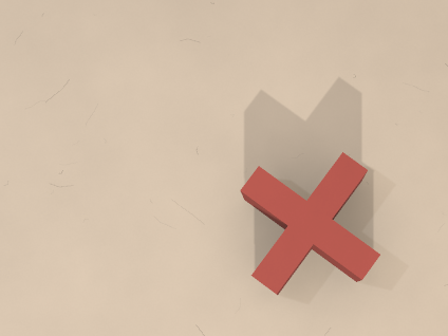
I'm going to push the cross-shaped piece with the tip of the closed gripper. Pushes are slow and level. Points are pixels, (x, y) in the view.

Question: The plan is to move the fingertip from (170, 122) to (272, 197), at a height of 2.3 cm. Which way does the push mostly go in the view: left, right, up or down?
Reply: right

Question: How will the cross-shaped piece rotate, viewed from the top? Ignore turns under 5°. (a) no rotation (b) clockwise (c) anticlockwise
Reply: a
